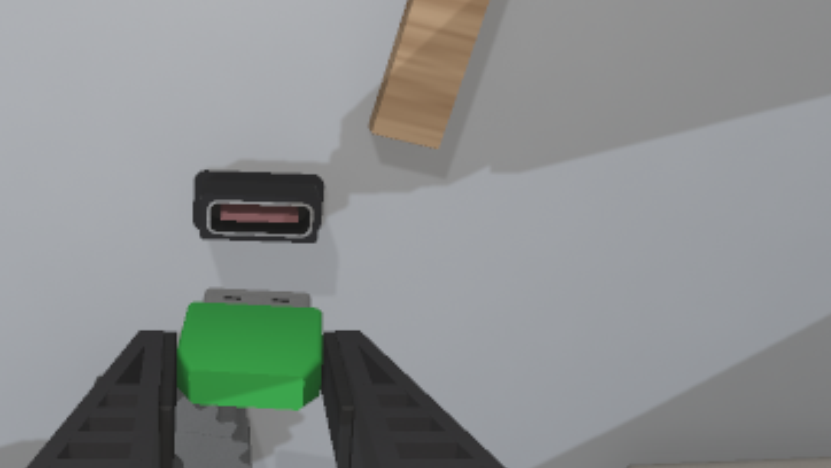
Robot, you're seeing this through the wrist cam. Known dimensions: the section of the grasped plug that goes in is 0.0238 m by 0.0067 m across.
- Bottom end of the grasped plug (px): [257, 302]
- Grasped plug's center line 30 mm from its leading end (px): [247, 374]
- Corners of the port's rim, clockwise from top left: [210, 202], [311, 206], [308, 234], [209, 231]
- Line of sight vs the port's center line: 21°
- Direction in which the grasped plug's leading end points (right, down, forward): [0.11, -0.42, 0.90]
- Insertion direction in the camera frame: [0.01, -0.38, 0.92]
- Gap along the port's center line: 27.2 mm
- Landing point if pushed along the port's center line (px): [253, 255]
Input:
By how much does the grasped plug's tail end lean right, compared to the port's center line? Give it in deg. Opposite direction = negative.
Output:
-6
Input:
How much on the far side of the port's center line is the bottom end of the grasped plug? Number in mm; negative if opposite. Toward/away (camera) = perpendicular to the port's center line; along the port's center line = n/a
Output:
9.5
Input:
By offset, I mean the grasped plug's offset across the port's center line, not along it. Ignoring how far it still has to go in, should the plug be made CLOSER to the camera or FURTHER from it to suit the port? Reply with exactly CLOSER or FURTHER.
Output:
CLOSER
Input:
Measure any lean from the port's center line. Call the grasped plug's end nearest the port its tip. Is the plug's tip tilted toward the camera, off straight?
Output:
Yes.
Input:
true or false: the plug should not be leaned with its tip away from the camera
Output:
false
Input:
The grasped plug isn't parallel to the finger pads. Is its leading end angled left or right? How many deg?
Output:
Right, 6°
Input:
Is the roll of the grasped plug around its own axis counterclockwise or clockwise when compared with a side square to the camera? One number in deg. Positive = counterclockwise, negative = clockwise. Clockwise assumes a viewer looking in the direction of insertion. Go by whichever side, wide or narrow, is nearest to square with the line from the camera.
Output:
6
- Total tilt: 7°
